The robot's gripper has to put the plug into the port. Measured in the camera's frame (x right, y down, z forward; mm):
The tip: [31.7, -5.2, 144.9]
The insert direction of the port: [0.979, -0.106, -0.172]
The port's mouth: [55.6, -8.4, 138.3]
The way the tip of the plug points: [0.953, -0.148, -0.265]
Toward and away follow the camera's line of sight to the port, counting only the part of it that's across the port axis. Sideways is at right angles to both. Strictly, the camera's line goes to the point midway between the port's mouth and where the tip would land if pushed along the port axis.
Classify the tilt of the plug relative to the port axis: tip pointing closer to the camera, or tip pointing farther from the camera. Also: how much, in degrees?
5° closer

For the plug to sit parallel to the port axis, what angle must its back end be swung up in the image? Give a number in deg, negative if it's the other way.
3

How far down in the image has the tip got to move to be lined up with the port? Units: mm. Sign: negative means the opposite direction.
-0.6

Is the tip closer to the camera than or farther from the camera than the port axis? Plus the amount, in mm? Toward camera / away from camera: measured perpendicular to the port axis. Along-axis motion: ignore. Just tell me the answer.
2.4 mm farther
